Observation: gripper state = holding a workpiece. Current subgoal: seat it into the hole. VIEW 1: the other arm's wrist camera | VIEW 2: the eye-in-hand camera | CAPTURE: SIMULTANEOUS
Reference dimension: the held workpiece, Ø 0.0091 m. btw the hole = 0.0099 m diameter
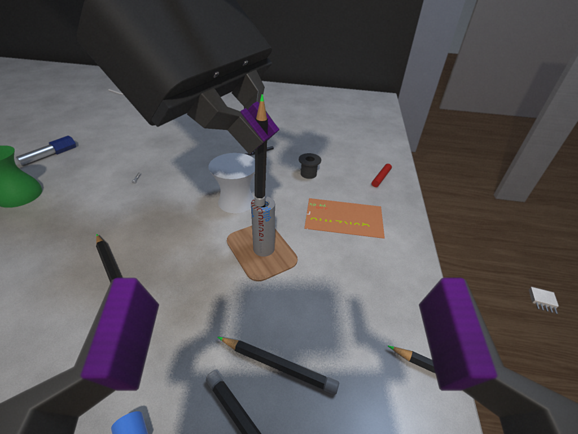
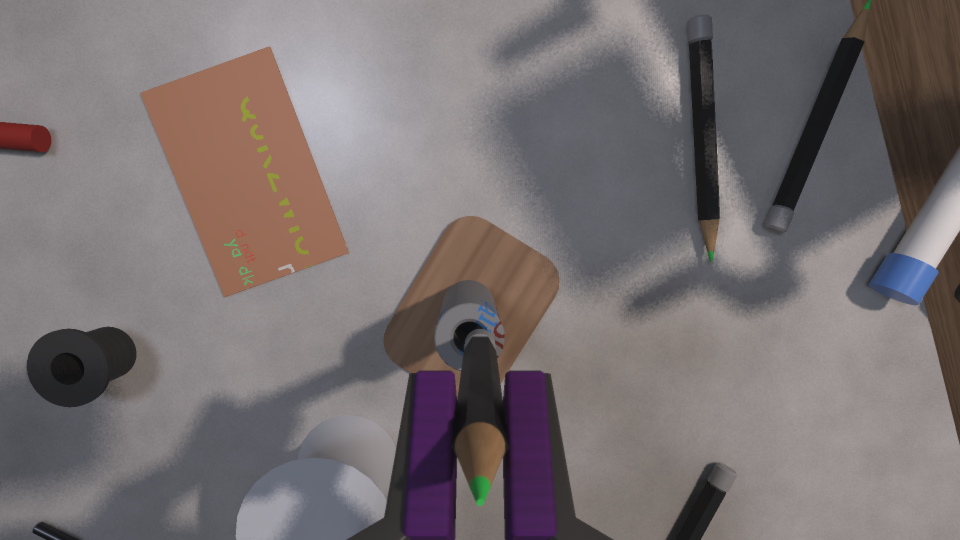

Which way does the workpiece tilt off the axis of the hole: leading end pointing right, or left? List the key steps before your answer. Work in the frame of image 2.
Leading end at (480, 343)
50 mm back along its center line: (480, 392)
If it were straight, that would be at (486, 400)
The difference has a component of 6.4 px left
At about 4.77 px/mm, that's 6.4 / 4.77 = 1.3 mm
Its tail end leans asin(1.3 / 50) = 1° that way, so its leading end points right
Answer: right
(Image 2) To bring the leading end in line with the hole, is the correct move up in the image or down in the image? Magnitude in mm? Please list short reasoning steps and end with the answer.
Leading end at (480, 343), hole at (469, 338)
Gap along the axis ≈ 0.3 mm
Pushed straight in, it lands at (480, 343)
Its miss has a component of 4.9 px down in the image
Scale that way ≈ 3.24 px/mm
Offset = 4.9 / 3.24 = 1.5 mm
Answer: up, 1.5 mm
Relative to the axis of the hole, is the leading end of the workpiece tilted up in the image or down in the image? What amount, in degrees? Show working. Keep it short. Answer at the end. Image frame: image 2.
Leading end at (480, 343)
50 mm back along its center line: (480, 392)
If it were straight, that would be at (486, 400)
The difference has a component of 7.7 px up in the image
At about 4.64 px/mm, that's 7.7 / 4.64 = 1.7 mm
Its tail end leans asin(1.7 / 50) = 2° that way, so its leading end points down in the image
Answer: down, 2°
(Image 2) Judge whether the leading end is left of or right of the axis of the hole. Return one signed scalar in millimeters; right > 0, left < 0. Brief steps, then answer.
Leading end at (480, 343), hole at (469, 338)
Gap along the axis ≈ 0.3 mm
Pushed straight in, it lands at (480, 343)
Its miss has a component of 10.4 px right
Scale that way ≈ 3.3 px/mm
Offset = 10.4 / 3.3 = 3.2 mm
Answer: +3.2
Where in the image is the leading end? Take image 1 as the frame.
(259, 204)
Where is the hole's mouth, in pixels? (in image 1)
(262, 203)
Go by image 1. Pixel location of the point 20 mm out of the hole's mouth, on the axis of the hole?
(262, 184)
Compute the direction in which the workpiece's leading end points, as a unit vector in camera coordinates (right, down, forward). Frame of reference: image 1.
[-0.08, 0.76, 0.65]
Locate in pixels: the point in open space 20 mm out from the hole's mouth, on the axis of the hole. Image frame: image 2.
(470, 355)
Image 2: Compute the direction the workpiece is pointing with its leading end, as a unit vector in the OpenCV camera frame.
[0.00, -0.07, 1.00]
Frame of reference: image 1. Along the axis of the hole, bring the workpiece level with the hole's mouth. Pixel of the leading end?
(259, 204)
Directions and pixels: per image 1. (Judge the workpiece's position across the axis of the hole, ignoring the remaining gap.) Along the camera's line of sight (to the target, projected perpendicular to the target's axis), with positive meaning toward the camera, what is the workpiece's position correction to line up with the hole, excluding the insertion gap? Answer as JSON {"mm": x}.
{"mm": -1.9}
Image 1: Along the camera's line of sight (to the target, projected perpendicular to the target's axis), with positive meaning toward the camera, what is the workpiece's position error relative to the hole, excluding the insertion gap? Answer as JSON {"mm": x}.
{"mm": 1.9}
